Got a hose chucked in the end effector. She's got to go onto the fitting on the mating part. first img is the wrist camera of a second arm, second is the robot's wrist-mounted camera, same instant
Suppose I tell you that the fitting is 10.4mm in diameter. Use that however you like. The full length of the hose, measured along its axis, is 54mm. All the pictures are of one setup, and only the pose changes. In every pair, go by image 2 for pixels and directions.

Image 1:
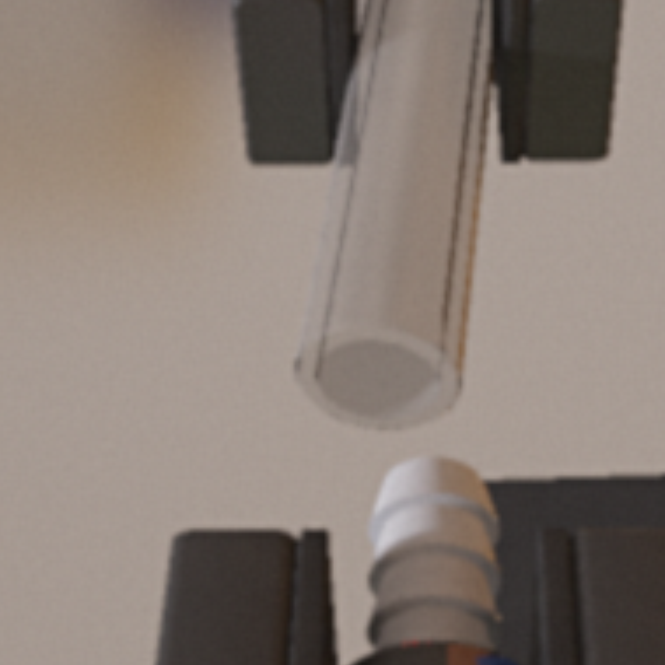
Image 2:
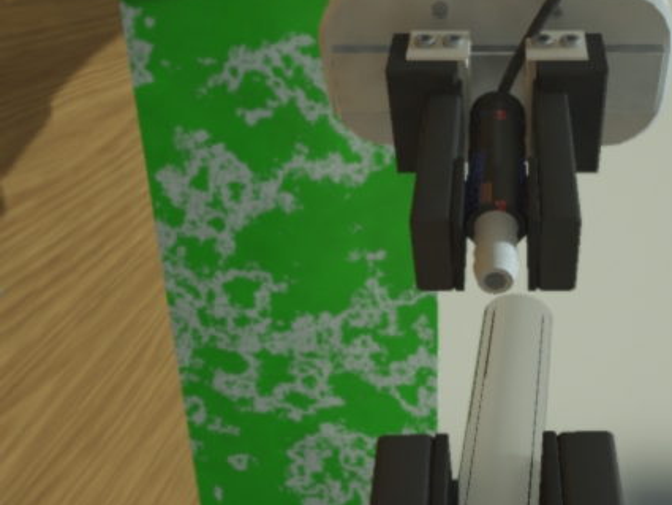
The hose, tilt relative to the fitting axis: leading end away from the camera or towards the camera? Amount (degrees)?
0.7° away
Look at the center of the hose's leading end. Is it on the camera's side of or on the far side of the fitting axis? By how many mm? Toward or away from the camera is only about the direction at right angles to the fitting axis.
0.1 mm to the camera's side
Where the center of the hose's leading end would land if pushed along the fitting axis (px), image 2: (517, 280)

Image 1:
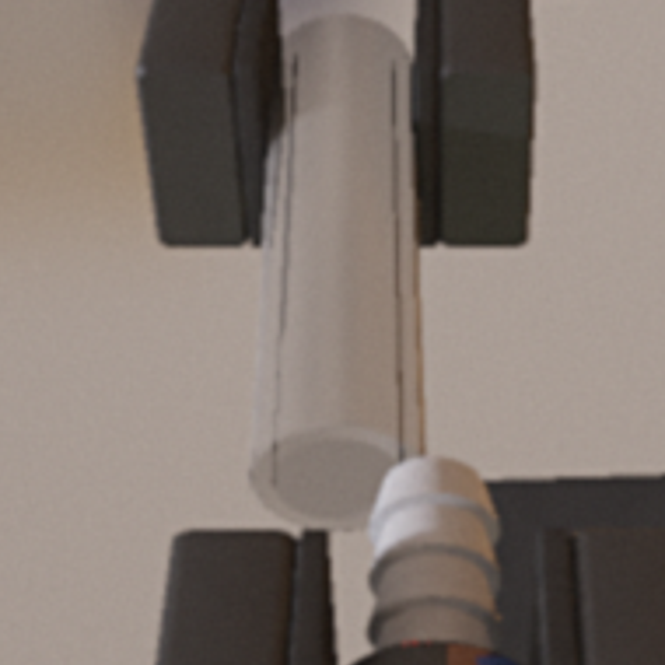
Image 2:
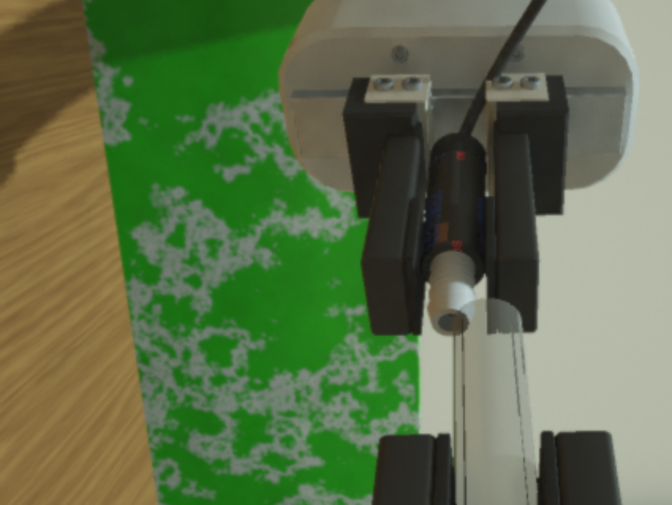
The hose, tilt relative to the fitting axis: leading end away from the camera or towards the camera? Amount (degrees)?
1.1° towards
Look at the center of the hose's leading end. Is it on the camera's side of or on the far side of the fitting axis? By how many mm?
0.6 mm to the camera's side
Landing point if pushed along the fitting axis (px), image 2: (487, 321)

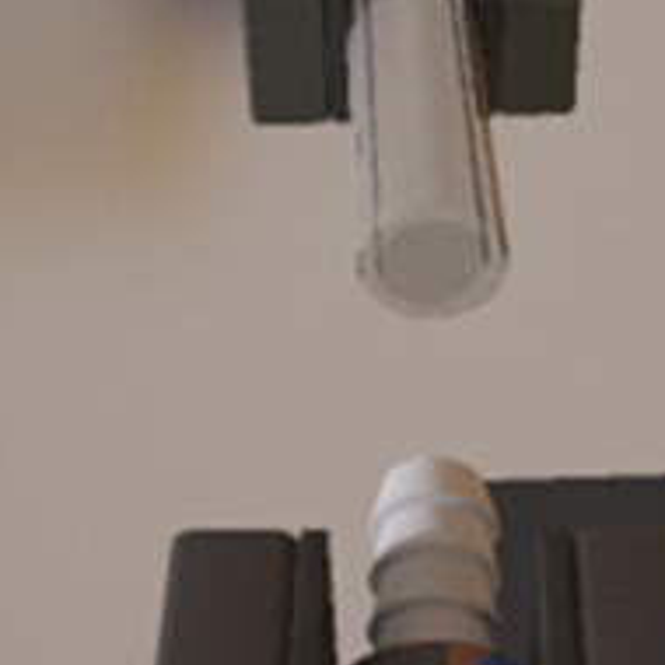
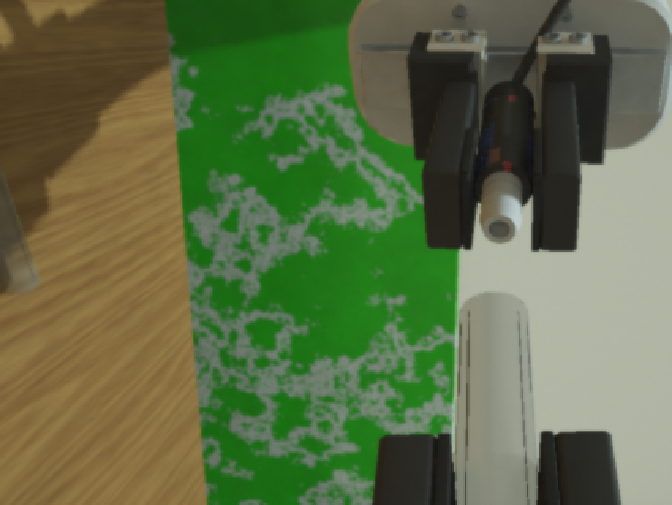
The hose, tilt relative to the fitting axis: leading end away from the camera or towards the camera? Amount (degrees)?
5.9° towards
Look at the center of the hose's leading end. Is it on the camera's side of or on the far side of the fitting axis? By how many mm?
2.9 mm to the far side
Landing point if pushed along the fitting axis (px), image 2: (499, 239)
